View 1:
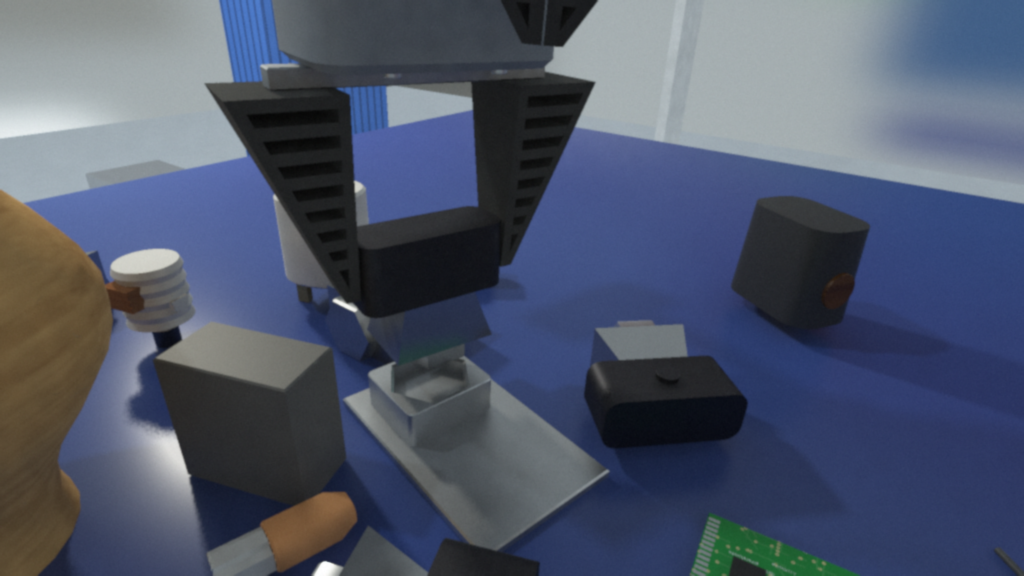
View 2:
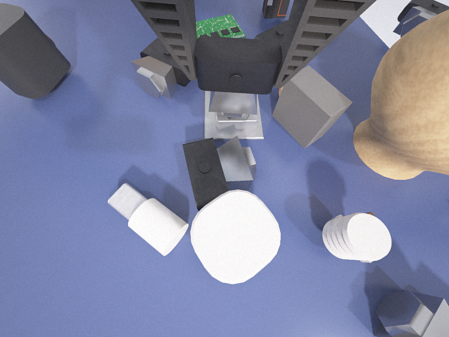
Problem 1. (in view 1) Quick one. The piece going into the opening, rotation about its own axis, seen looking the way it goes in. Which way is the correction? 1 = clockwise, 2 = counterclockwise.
2
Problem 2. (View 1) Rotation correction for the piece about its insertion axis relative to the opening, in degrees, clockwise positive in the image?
-5
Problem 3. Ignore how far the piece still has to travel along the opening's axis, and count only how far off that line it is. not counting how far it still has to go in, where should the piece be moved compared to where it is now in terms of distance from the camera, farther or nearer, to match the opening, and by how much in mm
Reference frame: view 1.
nearer, 7.2 mm
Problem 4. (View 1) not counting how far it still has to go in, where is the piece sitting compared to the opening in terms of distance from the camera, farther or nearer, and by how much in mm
farther, 7.2 mm
